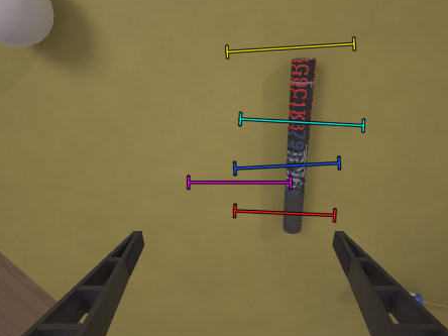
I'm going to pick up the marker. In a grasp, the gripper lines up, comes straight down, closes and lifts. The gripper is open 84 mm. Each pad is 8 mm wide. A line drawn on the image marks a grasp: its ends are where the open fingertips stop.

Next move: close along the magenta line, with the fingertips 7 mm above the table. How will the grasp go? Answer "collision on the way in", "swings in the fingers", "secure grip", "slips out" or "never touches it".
collision on the way in
